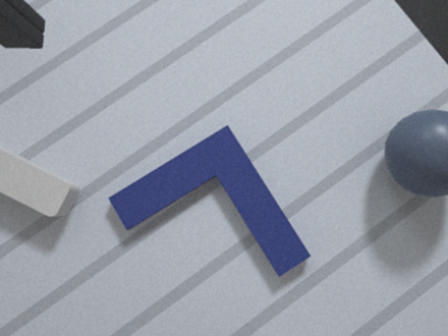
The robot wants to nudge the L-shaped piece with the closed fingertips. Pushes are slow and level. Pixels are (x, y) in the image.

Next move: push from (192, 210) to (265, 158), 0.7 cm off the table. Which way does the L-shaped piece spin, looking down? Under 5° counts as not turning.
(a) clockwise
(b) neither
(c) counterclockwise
b
